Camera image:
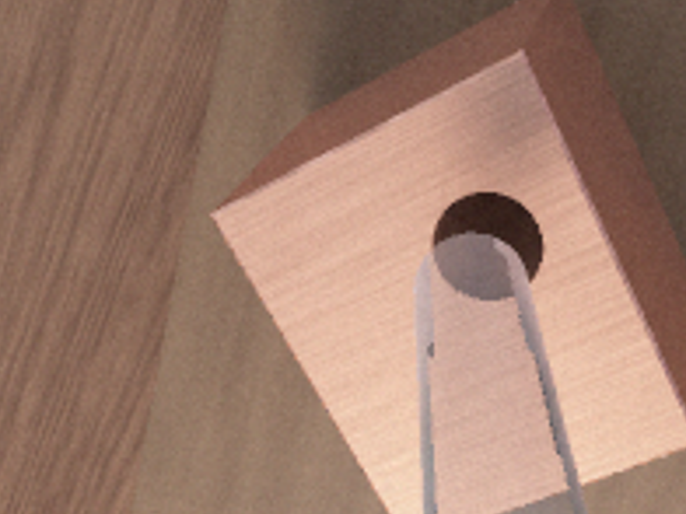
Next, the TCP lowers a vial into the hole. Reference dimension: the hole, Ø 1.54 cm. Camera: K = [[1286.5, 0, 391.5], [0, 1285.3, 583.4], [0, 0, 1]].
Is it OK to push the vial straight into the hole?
No. Swing the vial's back end 10.6° left and 5.3° to the far side, pivoting on its leading end. Then guide it straight in.
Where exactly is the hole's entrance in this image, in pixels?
(487, 247)
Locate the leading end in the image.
(470, 286)
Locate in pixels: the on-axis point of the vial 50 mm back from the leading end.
(497, 469)
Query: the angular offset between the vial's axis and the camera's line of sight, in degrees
20.4°
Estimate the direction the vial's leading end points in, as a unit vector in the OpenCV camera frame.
[0.00, -0.55, 0.84]
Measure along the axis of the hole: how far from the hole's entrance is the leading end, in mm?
14 mm
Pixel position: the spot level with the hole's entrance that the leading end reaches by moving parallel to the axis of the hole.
(486, 249)
